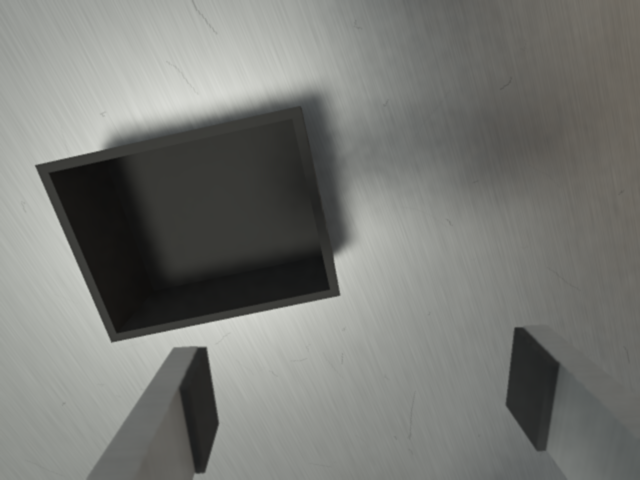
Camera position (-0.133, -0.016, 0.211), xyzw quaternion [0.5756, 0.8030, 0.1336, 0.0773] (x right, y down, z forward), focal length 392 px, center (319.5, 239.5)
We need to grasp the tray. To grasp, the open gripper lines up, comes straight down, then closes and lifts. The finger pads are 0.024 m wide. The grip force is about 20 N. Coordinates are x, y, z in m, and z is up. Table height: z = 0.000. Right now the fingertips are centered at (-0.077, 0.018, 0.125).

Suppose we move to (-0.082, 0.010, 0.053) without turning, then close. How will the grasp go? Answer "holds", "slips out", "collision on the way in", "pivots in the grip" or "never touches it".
never touches it
